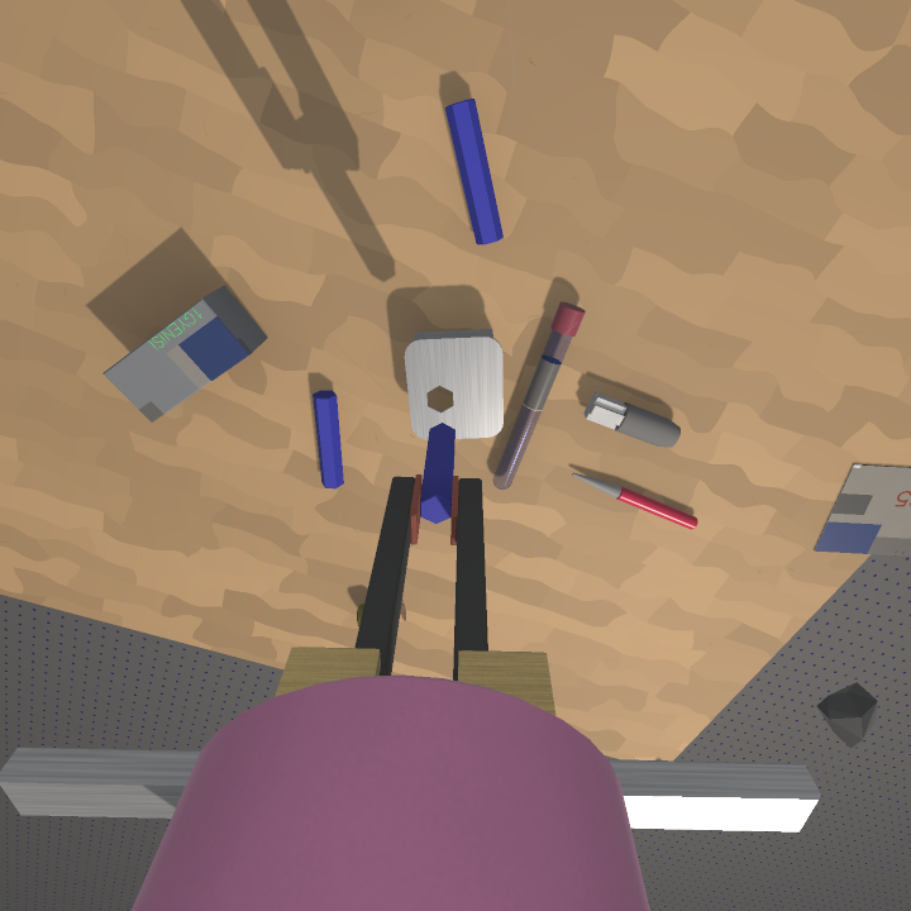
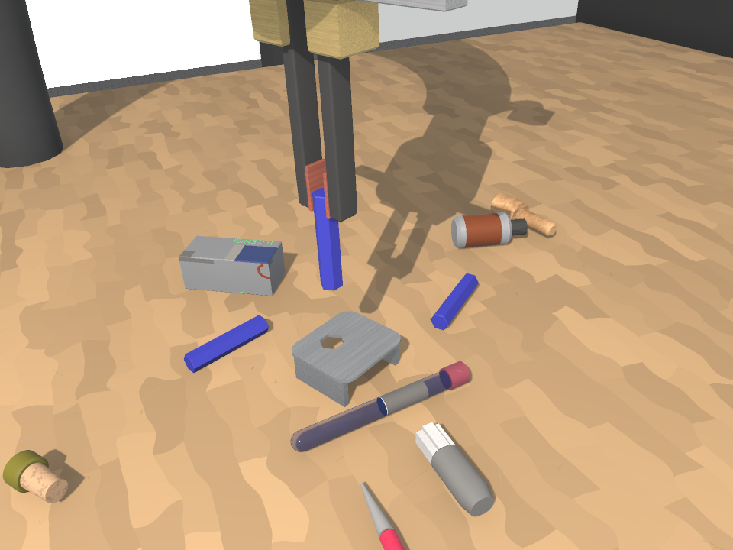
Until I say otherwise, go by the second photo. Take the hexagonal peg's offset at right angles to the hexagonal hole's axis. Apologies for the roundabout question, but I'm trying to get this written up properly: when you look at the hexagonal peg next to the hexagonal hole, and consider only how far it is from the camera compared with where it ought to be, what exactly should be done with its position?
Move it farther from the camera

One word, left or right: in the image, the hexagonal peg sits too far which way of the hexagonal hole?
right
